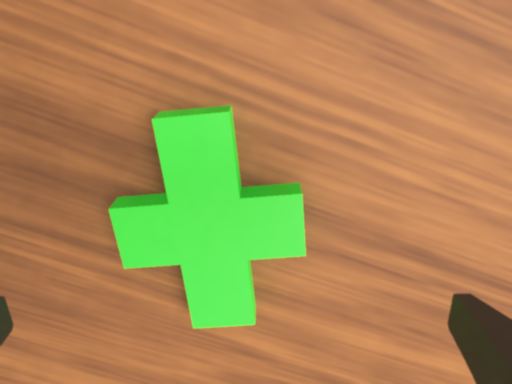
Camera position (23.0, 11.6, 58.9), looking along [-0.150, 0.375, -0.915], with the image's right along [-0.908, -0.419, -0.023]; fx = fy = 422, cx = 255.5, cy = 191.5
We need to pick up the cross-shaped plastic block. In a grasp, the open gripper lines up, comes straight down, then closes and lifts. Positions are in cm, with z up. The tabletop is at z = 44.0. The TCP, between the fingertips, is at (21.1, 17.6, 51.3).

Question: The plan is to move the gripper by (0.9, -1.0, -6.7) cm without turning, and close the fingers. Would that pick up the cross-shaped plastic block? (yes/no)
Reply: yes

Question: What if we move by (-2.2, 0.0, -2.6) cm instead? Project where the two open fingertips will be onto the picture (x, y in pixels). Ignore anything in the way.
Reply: (133, 278) and (479, 276)
